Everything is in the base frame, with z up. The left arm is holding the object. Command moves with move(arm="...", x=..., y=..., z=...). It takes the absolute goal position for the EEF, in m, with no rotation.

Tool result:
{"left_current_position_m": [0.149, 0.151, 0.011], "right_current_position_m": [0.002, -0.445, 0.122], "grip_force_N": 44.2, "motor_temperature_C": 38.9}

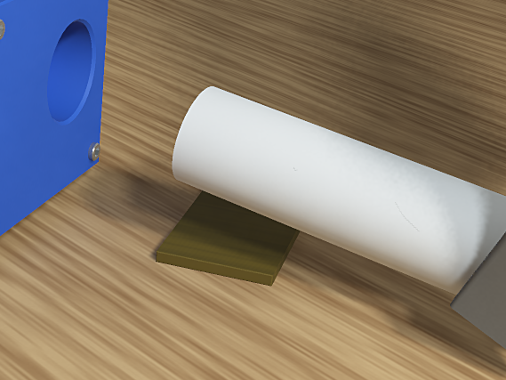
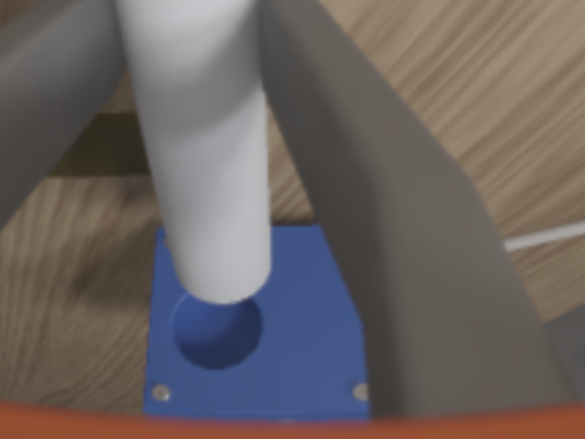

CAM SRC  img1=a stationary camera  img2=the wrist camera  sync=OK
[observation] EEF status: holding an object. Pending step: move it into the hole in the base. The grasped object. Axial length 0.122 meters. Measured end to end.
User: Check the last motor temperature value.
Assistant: 38.9 C
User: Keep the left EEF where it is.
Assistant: move(arm="left", x=0.149, y=0.151, z=0.011)
